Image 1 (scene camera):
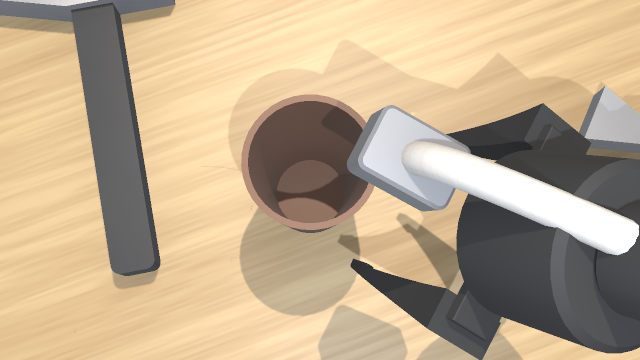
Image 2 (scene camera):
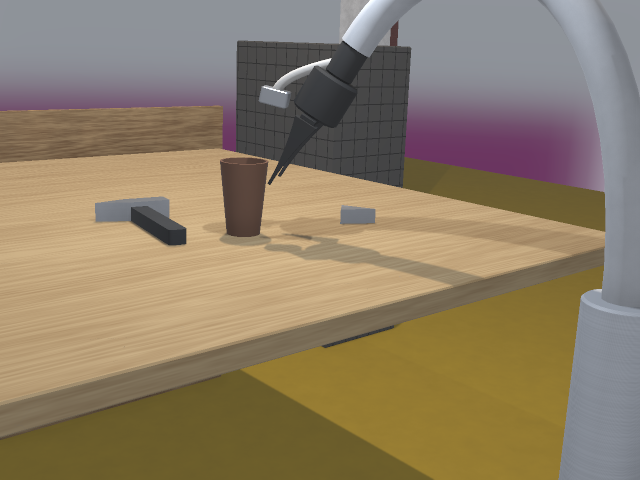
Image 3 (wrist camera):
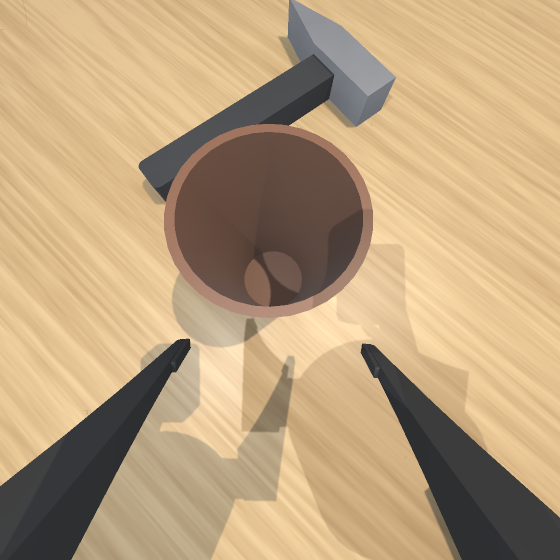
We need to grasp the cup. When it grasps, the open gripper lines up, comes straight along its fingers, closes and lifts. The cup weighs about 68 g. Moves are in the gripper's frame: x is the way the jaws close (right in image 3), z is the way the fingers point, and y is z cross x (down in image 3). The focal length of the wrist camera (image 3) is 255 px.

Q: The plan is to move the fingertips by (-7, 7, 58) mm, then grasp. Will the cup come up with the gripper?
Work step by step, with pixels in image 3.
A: Open fingertips: (210, 302) and (320, 305)
Their height above the table: 29 mm
Way in: clear.
The fingers overlap it by 19 mm from their tips.
They only catch its edge, so the first finger pushes it aside.
Answer: No

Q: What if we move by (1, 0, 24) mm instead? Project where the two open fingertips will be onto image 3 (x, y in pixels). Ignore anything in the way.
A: (208, 316) and (347, 320)

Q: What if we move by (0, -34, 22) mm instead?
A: (201, 249) and (355, 253)
